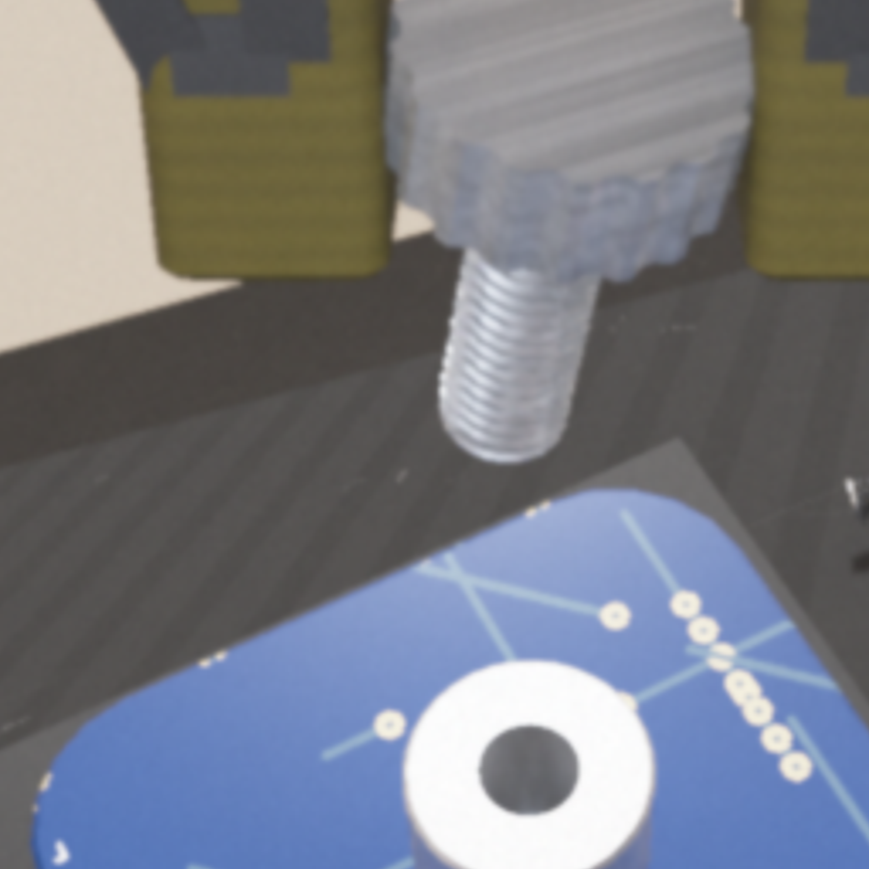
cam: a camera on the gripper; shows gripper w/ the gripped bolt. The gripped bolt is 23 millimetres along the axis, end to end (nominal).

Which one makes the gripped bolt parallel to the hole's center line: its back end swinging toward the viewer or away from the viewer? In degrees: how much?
1.1 degrees toward

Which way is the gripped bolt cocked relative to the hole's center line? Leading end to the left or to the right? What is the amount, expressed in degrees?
8.6 degrees left

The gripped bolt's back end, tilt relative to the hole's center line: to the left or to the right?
right

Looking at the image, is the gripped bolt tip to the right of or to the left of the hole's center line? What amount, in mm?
1 mm left

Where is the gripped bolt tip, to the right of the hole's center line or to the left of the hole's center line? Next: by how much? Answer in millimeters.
1 mm left

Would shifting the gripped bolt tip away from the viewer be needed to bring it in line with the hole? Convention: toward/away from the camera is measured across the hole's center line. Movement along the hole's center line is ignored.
no

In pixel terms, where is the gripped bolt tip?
(501, 413)

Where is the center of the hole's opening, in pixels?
(529, 769)

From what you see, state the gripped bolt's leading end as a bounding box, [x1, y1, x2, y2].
[440, 364, 562, 464]

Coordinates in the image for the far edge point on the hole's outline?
(527, 722)

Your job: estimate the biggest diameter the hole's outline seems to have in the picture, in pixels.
106

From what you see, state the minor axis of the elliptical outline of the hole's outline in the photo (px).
96

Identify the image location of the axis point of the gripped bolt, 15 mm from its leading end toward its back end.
(547, 195)

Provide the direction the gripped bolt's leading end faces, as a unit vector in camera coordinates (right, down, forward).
[-0.15, 0.60, 0.79]

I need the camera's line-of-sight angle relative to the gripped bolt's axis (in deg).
37.7

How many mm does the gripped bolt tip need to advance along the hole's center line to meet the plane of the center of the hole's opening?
35 mm
